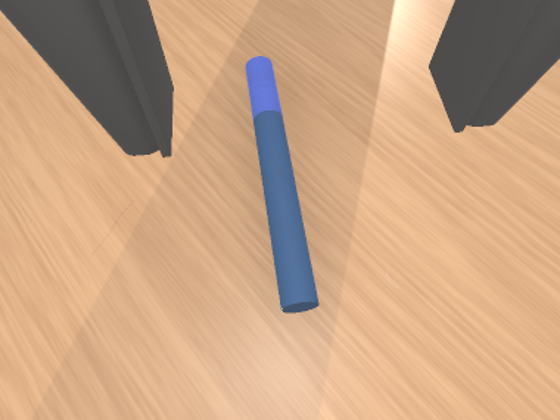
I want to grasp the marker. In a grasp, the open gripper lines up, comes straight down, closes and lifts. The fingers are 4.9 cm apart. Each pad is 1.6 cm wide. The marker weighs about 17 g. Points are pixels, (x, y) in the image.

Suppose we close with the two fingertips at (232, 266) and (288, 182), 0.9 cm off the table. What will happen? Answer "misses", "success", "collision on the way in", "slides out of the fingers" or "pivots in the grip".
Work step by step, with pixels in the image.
Way in: a finger hits the marker at (277, 167).
Answer: collision on the way in
